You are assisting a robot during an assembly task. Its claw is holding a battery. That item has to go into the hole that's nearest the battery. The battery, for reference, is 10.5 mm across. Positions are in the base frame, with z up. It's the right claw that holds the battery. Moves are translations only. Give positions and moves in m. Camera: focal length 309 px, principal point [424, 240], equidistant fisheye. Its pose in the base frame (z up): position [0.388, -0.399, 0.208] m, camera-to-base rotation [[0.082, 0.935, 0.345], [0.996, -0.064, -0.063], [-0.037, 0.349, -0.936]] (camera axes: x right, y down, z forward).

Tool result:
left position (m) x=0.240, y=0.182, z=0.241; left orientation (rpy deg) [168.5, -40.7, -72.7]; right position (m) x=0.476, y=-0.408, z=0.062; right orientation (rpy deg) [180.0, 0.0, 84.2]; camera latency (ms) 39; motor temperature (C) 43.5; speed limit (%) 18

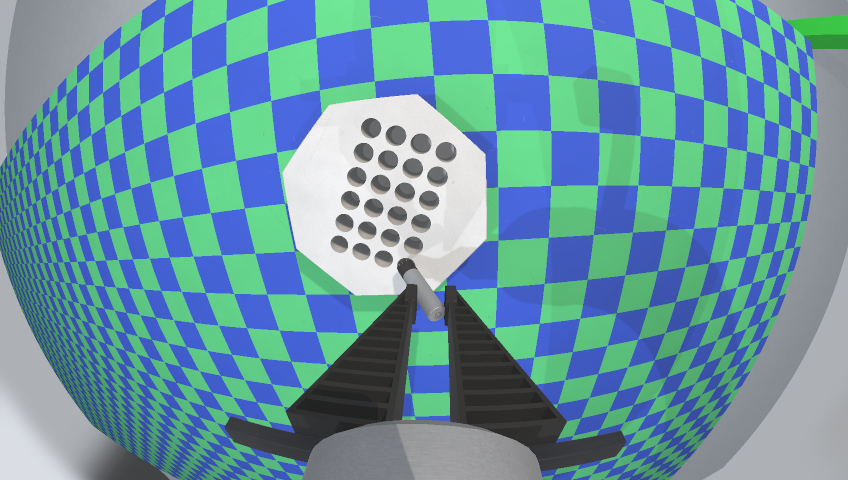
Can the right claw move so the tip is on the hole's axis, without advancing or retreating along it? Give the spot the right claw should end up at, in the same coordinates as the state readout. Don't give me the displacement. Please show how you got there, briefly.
Now at x=0.476, y=-0.408, z=0.062
Move by x=0.005, y=0.000, z=0.000
x: 0.476 + 0.005 = 0.481
y: -0.408 + 0.000 = -0.408
z: 0.062 + 0.000 = 0.062
Final answer: x=0.481, y=-0.408, z=0.062
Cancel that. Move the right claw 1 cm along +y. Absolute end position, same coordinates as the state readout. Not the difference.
x=0.476, y=-0.398, z=0.062
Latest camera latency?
39 ms
